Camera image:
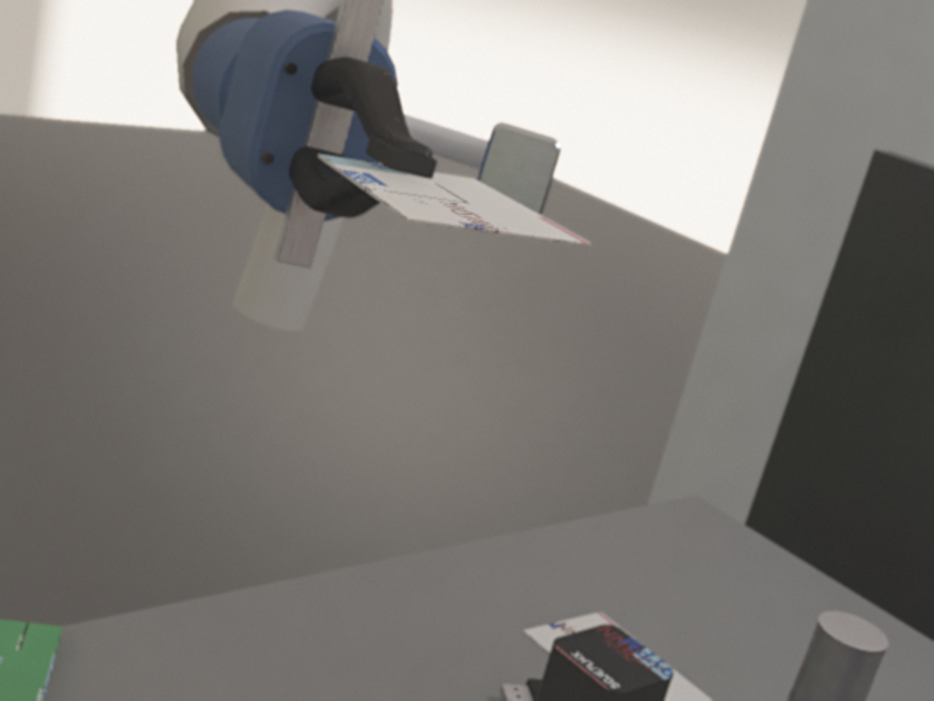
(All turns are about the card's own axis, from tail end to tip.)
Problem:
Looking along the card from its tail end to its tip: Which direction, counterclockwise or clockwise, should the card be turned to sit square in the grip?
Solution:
Counterclockwise
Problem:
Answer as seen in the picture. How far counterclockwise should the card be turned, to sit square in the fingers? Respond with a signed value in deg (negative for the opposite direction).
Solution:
-4.9
